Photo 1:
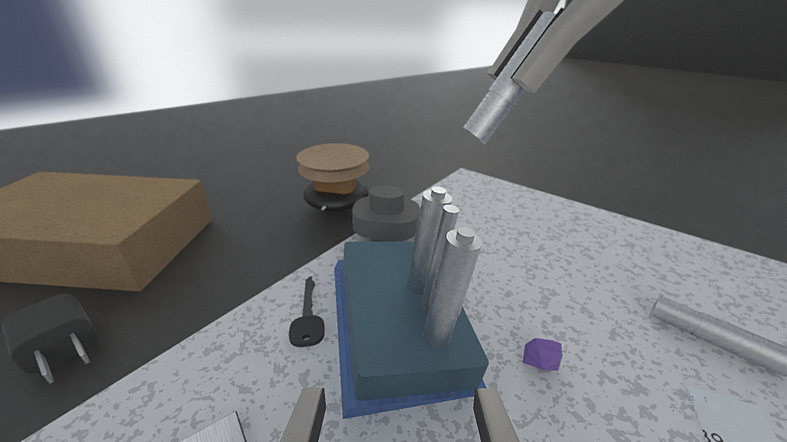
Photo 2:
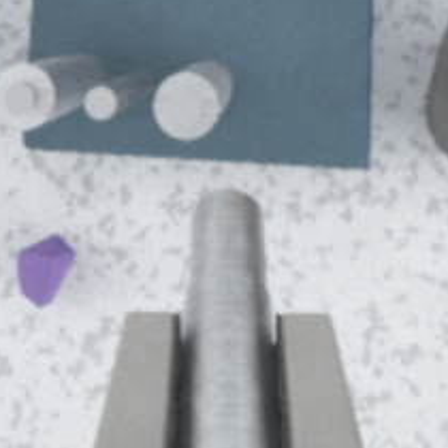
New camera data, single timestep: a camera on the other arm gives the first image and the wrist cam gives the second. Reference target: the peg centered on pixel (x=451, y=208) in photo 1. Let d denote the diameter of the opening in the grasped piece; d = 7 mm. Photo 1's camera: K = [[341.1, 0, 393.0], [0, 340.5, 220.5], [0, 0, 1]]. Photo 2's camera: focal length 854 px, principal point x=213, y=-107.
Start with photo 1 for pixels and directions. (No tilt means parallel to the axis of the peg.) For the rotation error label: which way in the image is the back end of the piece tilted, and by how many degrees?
Right, 23°
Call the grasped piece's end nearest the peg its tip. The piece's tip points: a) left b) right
a
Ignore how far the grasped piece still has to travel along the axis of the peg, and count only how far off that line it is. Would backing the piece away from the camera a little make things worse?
Yes
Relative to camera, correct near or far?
Near
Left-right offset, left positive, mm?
-1.8 mm
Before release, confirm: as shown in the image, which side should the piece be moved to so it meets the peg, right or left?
Left
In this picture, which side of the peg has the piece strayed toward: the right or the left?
It has strayed toward the right.
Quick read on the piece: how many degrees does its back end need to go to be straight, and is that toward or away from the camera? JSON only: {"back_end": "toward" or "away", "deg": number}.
{"back_end": "toward", "deg": 17}
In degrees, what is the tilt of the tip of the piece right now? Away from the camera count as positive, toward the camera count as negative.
-17°
